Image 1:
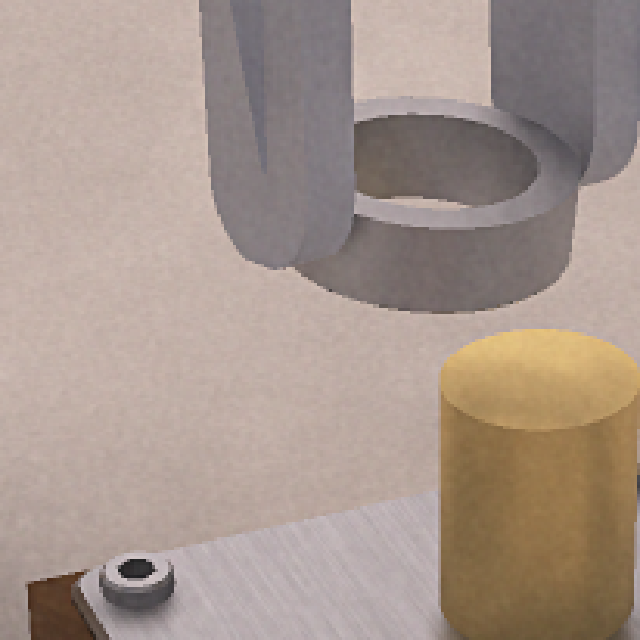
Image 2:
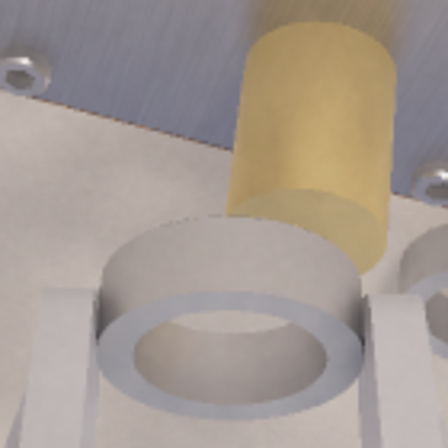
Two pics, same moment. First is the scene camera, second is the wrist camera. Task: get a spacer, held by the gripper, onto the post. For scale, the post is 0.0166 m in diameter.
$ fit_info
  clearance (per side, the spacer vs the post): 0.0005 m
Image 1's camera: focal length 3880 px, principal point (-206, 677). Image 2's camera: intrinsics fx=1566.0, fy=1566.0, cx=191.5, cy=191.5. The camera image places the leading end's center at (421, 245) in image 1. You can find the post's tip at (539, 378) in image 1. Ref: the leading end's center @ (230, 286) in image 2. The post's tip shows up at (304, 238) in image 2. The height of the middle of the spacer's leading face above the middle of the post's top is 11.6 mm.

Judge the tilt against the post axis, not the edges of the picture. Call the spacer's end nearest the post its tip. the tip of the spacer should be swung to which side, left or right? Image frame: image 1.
right
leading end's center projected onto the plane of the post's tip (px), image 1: (422, 367)

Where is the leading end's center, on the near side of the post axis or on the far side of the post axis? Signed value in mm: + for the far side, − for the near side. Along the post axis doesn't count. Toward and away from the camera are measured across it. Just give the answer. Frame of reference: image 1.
2.0

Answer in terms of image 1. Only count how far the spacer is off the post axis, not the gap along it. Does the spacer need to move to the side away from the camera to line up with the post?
No
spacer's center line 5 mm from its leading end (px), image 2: (230, 333)
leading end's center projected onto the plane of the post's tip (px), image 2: (243, 187)
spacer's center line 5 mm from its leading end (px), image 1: (427, 190)

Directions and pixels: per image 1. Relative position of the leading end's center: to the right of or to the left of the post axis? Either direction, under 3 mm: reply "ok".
left

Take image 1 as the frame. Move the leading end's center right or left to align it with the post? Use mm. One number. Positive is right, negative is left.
9.7
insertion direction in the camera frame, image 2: [0.12, -0.79, 0.60]

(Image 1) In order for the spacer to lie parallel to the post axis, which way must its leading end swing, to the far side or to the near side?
far side

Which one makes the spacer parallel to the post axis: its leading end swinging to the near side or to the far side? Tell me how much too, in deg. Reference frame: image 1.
far side, 2°
